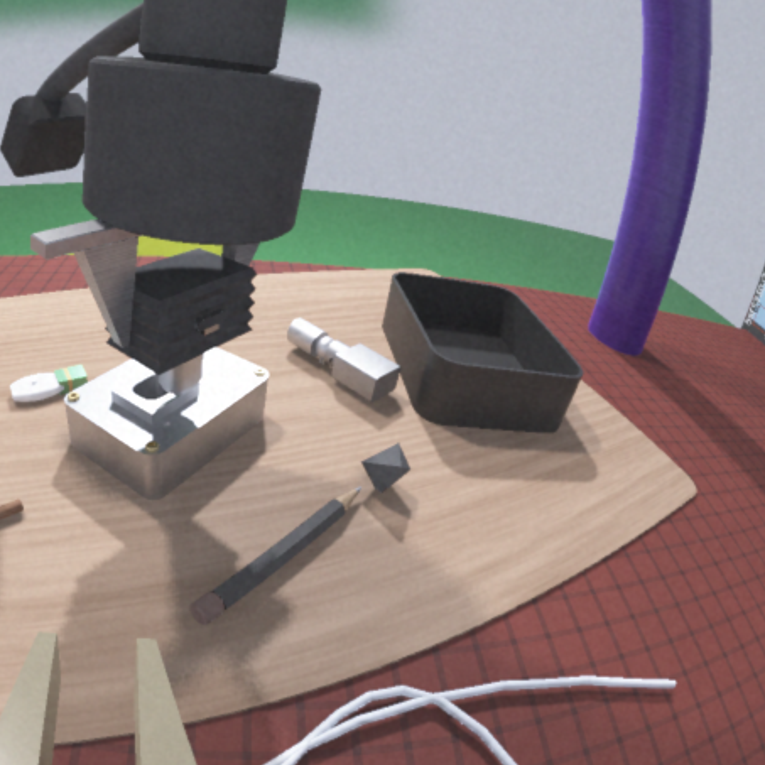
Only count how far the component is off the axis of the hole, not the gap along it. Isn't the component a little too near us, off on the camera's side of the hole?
Yes
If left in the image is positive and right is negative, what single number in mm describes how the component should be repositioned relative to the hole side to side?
+11.8 mm
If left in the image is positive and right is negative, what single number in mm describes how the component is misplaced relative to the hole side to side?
-11.8 mm
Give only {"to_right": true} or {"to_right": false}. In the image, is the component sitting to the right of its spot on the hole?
{"to_right": true}
